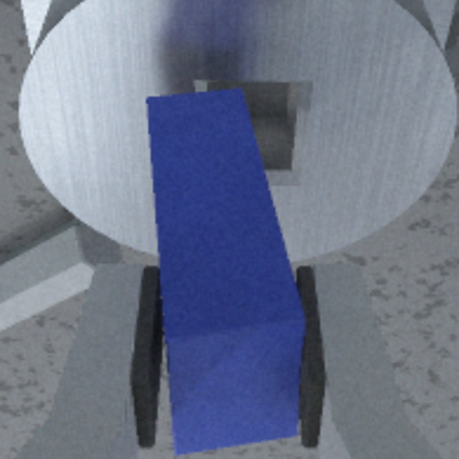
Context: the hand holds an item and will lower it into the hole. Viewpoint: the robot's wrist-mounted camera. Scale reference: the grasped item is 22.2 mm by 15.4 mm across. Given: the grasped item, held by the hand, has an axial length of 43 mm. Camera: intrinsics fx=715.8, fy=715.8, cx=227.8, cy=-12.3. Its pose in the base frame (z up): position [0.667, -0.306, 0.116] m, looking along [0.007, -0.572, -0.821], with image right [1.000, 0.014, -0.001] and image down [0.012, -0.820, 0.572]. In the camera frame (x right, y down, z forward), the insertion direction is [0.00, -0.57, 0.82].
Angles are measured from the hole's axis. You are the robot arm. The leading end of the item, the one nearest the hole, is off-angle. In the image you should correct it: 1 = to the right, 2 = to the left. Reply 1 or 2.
1

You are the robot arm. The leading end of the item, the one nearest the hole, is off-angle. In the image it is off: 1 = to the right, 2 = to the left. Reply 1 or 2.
2

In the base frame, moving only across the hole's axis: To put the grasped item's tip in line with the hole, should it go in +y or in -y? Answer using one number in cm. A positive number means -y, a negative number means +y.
0.5

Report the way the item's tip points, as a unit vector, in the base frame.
[-0.15, -0.11, -0.98]

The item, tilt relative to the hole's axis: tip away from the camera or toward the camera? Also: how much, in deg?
away, 6.3°

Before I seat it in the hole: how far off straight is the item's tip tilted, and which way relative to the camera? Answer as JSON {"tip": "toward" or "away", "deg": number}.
{"tip": "away", "deg": 6.3}

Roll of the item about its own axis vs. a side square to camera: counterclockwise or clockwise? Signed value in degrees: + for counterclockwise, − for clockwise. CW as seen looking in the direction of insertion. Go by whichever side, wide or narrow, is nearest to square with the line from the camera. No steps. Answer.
-5.5

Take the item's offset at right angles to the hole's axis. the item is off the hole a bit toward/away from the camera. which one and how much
toward, 5 mm

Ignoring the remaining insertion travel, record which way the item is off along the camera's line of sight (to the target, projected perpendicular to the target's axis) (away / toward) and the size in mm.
Toward, 5 mm

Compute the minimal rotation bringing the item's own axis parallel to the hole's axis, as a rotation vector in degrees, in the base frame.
[6, -8, 0]

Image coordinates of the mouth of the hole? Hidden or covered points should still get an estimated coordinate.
(251, 136)

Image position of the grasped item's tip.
(196, 144)

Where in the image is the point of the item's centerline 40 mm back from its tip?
(232, 367)

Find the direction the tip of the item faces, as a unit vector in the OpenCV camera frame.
[-0.15, -0.47, 0.87]

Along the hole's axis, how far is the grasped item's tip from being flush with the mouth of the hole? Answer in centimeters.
0.7 cm

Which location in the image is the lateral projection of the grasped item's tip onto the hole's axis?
(252, 166)

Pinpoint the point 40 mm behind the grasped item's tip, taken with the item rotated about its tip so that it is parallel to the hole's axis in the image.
(183, 391)

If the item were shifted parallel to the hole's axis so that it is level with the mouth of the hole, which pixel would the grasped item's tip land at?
(197, 115)

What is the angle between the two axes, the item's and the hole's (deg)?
10.6°
